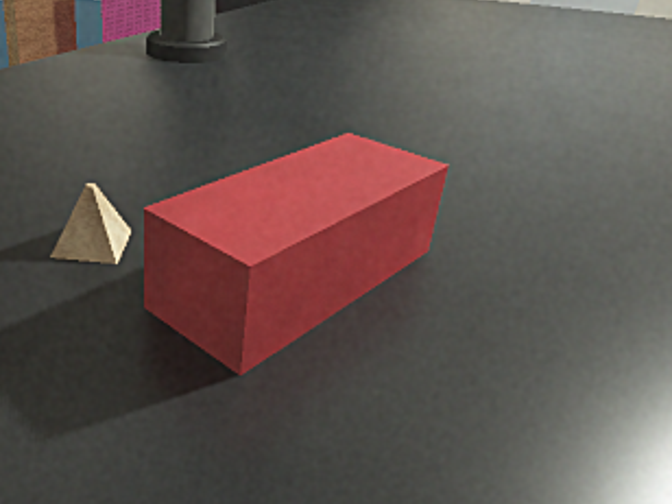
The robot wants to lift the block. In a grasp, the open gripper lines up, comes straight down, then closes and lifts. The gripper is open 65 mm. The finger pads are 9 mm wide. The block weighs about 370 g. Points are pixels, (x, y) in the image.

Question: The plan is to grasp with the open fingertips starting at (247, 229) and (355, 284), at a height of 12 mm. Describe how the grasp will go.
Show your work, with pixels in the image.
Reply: Way in: clear.
The fingers overlap it by 37 mm from their tips.
Width at the pads: 57 mm
Once gripped, the pads press on it head-on.
Weight: about 370 g
Center of mass: (304, 232), 2 mm horizontally from the middle of where it's gripped
The pads can hold that.
Answer: It's held firmly, and lifts cleanly.
